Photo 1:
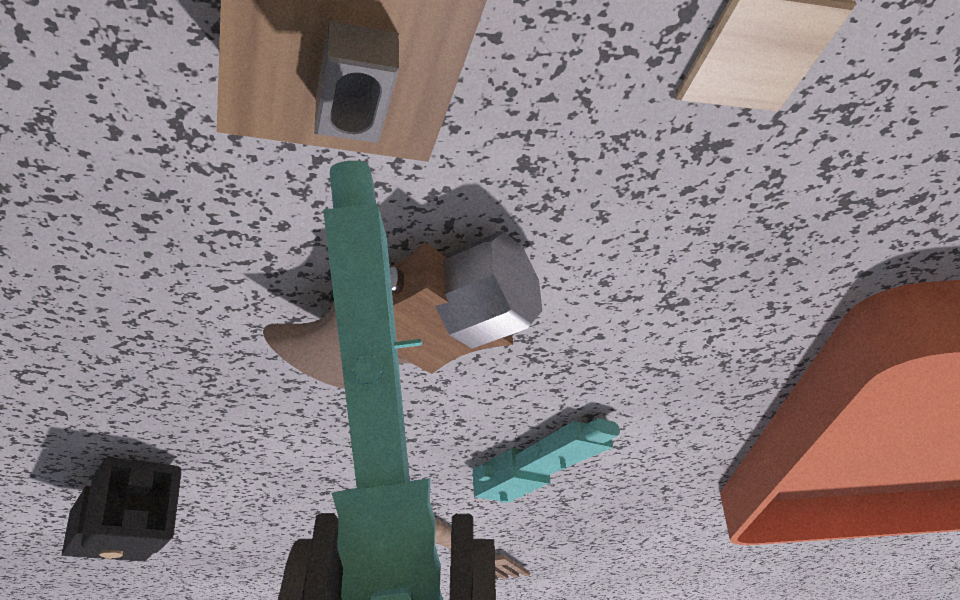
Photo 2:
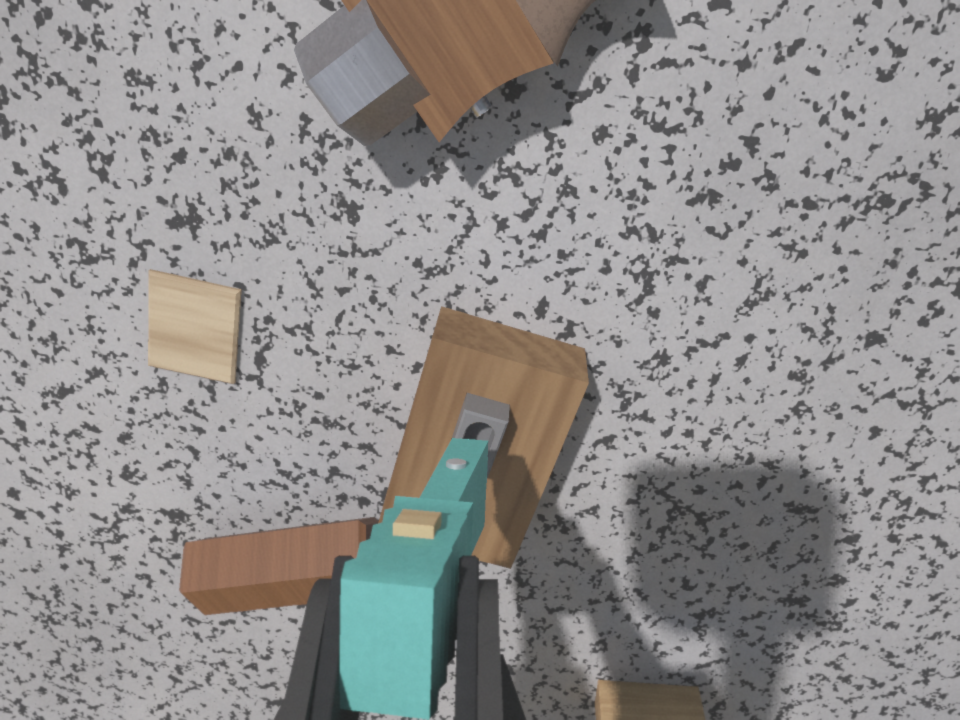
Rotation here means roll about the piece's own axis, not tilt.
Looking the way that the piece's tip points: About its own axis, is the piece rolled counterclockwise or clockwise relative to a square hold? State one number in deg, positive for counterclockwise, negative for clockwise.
-2
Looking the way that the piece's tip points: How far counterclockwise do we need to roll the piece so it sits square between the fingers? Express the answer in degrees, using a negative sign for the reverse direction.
2
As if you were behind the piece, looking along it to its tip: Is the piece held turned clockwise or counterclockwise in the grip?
Clockwise
